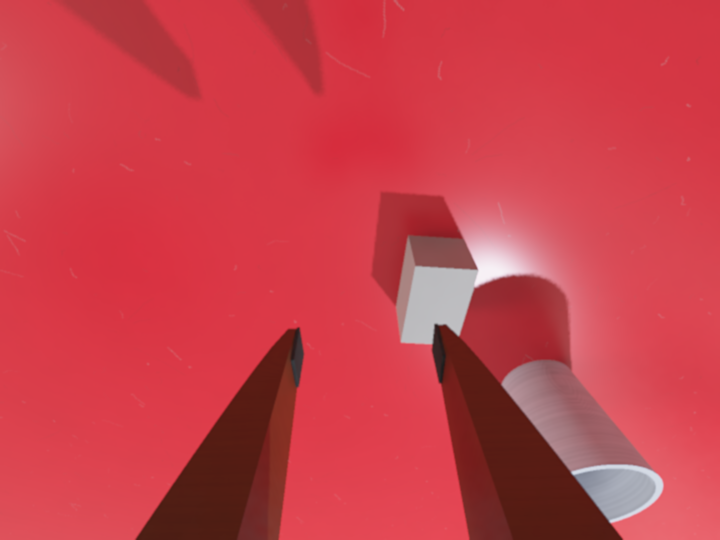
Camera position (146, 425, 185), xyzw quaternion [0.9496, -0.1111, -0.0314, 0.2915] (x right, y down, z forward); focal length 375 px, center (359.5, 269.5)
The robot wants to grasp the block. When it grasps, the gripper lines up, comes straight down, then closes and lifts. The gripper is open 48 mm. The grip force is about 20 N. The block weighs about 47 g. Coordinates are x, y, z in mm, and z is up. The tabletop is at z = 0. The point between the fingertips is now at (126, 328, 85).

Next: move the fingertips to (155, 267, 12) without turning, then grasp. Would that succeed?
Yes

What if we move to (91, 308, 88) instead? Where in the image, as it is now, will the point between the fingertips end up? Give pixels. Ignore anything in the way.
(294, 394)

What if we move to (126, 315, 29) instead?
(370, 278)

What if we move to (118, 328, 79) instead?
(347, 329)

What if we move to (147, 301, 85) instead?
(433, 377)
